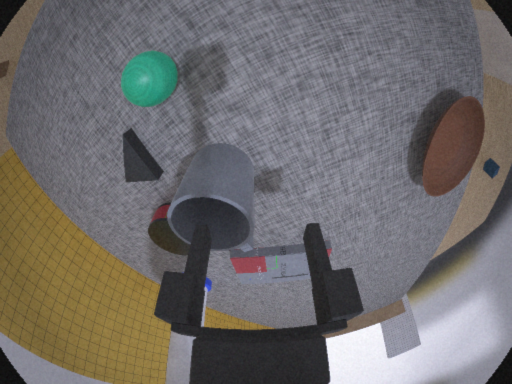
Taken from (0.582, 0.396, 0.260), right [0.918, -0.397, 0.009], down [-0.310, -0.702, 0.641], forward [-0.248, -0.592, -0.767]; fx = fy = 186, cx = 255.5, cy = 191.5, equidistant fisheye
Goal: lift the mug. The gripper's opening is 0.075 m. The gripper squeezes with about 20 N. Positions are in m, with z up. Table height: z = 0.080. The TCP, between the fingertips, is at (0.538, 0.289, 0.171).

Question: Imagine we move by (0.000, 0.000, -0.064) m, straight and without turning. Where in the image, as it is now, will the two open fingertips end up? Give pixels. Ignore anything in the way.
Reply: (220, 183) and (292, 182)

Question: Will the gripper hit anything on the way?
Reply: No.

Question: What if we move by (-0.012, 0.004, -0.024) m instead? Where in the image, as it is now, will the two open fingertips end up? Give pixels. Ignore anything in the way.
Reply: (201, 211) and (285, 210)

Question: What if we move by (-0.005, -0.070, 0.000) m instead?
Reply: (243, 270) and (312, 267)

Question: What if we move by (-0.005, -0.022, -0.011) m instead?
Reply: (220, 238) and (301, 236)
